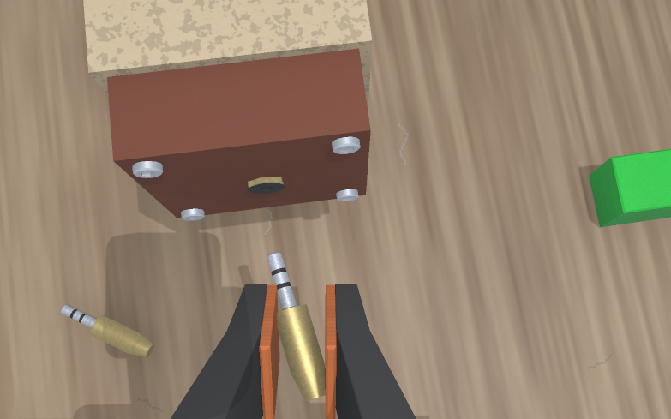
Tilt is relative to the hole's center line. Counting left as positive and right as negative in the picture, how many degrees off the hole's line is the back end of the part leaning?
-10°
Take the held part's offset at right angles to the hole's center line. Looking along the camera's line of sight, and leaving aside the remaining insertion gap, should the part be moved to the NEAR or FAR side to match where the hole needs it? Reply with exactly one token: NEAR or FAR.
FAR
